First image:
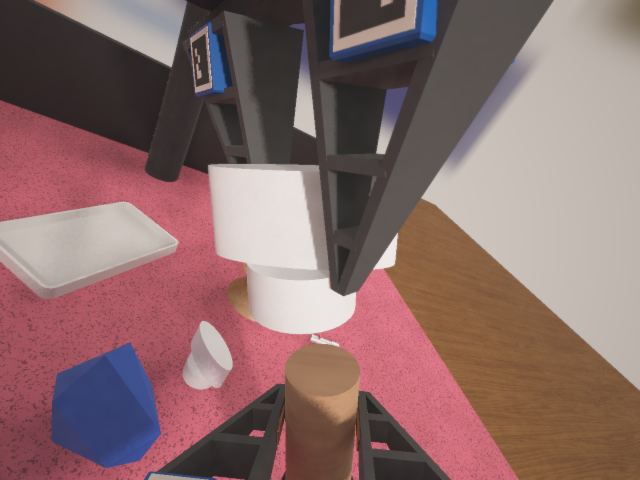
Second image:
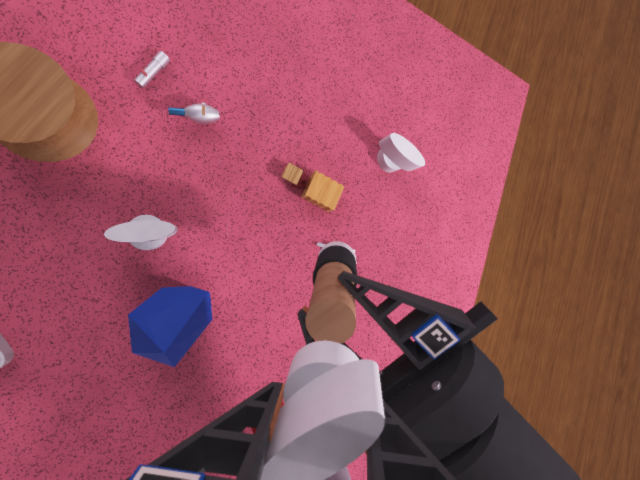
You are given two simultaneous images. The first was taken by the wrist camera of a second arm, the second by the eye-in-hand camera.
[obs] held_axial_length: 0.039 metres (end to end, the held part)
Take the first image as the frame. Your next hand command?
Shift the held part 6.9 mm right and 5.3 mm away from the camera. Then guide it straight on.
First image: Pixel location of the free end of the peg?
(322, 367)
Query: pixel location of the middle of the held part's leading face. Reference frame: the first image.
(302, 303)
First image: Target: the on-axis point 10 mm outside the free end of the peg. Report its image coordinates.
(323, 342)
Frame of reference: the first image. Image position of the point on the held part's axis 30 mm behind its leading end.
(302, 203)
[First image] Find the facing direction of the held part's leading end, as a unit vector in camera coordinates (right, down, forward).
[-0.02, 0.95, 0.31]
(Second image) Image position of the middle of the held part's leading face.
(326, 372)
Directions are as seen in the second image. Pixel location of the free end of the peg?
(330, 322)
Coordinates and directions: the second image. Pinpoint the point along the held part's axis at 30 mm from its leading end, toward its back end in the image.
(319, 430)
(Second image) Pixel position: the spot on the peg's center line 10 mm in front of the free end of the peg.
(329, 333)
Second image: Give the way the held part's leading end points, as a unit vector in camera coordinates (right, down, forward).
[0.10, -0.24, 0.96]
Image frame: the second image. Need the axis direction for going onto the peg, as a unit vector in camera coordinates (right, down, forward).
[0.08, -0.24, 0.97]
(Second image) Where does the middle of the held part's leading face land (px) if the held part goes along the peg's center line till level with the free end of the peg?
(329, 338)
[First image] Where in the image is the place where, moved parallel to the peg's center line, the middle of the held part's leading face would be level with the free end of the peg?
(301, 378)
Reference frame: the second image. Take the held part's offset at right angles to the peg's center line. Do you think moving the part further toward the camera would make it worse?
No
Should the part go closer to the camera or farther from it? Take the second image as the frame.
Closer
